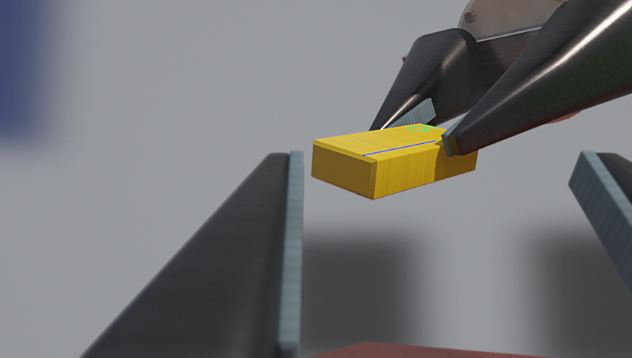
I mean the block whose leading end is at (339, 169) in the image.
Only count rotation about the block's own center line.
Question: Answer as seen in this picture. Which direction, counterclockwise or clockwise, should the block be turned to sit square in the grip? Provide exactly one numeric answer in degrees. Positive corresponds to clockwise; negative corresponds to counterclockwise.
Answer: -15
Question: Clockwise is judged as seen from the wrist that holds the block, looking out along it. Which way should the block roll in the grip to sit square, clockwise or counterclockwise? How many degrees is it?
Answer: 15 deg clockwise
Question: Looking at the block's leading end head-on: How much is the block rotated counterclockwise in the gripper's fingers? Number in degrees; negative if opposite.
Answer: -15
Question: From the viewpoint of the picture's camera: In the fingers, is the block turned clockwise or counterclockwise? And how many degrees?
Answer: 15 deg clockwise
